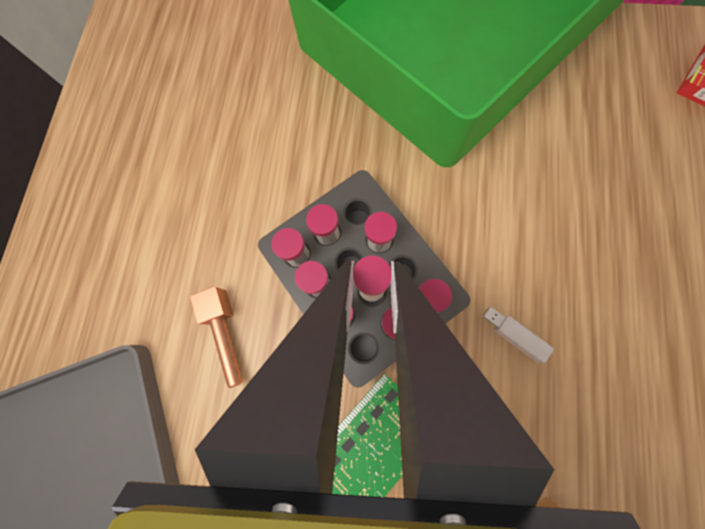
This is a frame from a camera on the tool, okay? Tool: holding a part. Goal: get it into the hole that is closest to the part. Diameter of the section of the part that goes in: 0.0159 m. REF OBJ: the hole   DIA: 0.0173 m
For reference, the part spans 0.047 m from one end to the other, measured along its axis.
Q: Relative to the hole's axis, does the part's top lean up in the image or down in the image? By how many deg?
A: 0°
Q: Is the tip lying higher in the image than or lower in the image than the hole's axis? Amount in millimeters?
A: higher, 0.6 mm
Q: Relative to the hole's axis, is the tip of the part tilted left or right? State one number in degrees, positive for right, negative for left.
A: 0
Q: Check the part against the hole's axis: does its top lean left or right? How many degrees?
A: 0°
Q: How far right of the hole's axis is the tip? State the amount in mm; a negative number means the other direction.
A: 0.0
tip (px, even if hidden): (371, 288)
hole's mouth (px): (371, 292)
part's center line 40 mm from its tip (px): (372, 277)
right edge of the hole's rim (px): (384, 291)
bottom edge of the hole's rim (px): (371, 305)
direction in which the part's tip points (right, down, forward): [0.05, 0.21, 0.98]
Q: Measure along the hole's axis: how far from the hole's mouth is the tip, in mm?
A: Hard to tell from nearly end-on: about 8 to 31 mm. A look from the side would settle it.
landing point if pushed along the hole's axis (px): (371, 291)
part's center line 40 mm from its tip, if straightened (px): (372, 277)
